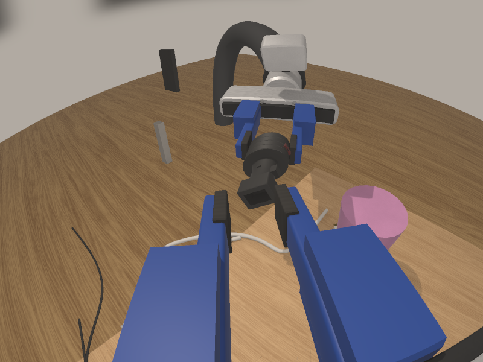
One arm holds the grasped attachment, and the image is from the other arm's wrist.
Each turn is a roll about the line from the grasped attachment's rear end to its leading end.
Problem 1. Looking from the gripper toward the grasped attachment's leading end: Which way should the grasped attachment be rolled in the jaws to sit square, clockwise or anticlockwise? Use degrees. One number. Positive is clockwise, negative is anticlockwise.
-29
